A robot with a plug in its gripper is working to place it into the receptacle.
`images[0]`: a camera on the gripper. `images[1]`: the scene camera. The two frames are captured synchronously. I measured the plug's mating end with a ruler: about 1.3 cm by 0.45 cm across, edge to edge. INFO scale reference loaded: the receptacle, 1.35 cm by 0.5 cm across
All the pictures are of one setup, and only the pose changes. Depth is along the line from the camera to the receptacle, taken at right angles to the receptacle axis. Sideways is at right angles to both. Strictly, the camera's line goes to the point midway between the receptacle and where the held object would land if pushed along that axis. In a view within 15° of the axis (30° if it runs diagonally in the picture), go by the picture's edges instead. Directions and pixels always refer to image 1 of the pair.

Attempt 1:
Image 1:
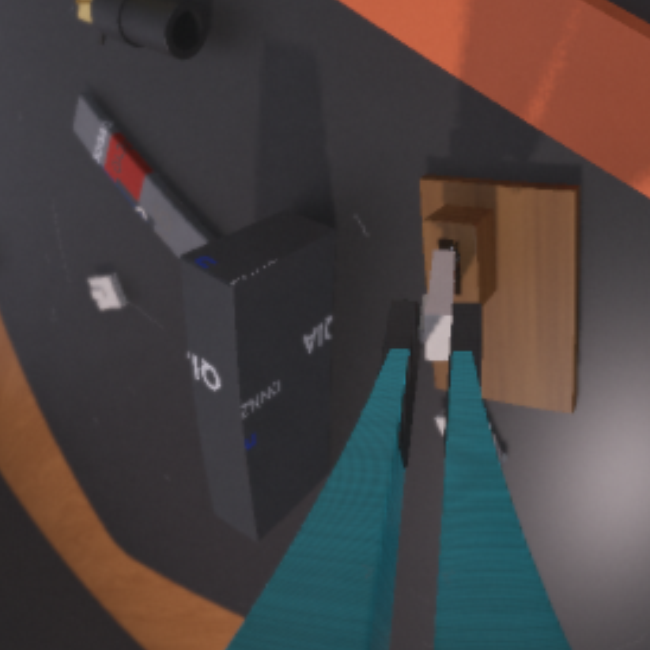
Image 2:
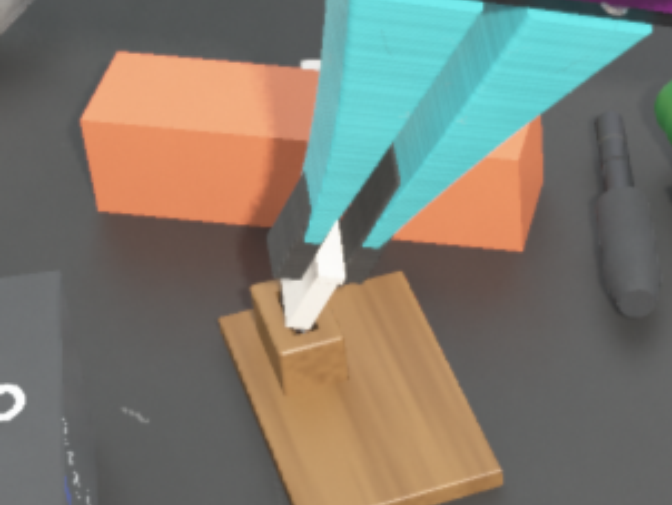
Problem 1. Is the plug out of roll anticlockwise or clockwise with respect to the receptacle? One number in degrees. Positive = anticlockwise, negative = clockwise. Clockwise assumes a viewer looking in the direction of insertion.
-9

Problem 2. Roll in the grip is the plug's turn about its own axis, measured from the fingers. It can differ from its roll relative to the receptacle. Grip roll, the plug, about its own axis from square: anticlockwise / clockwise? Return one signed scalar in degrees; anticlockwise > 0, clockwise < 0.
-3

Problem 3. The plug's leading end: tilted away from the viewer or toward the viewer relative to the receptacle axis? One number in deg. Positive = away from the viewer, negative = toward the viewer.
0

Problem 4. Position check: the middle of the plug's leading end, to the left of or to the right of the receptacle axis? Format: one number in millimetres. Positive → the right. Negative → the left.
-0.2
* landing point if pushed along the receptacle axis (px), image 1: (449,266)
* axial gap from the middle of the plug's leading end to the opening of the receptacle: 2.6 mm

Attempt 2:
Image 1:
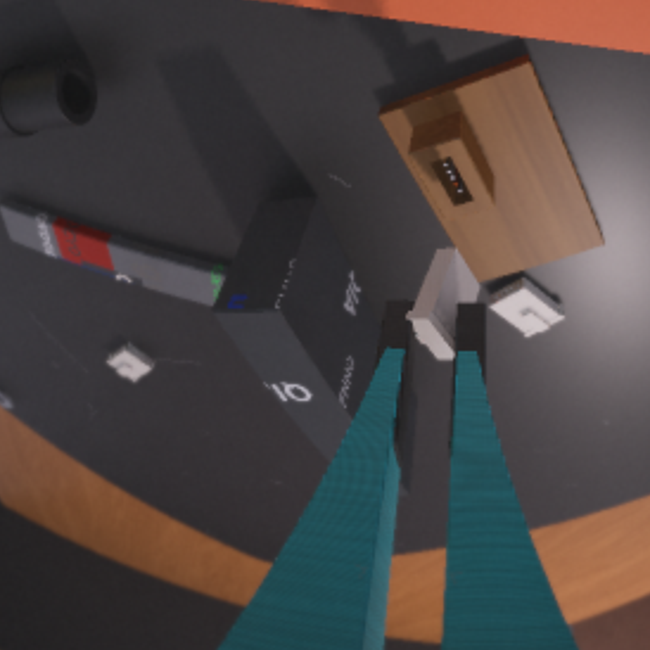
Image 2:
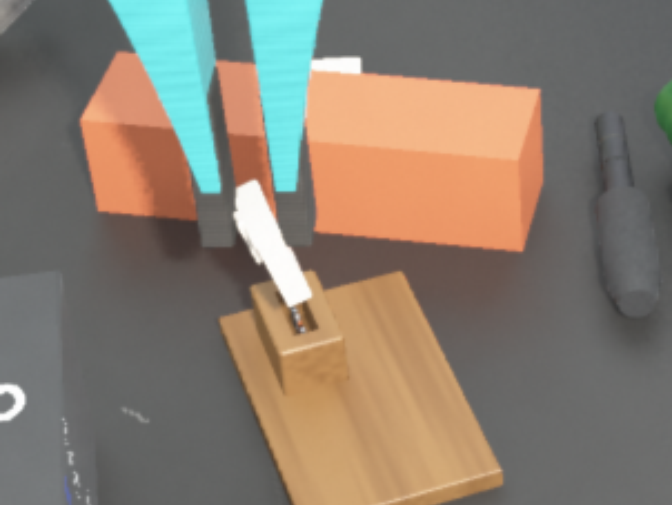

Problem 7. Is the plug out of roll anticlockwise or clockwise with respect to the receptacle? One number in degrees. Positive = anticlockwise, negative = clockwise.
0

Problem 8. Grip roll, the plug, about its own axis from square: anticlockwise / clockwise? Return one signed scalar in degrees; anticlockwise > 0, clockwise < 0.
22

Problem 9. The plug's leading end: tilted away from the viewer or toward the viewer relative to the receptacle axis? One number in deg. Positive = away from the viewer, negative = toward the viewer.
-7

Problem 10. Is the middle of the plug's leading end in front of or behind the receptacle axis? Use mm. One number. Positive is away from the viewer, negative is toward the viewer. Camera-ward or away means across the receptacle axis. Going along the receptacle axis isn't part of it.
10.2

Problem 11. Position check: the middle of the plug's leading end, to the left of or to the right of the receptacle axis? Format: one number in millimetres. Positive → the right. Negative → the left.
2.6
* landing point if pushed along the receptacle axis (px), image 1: (461,216)
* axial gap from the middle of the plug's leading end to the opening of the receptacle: 16.7 mm
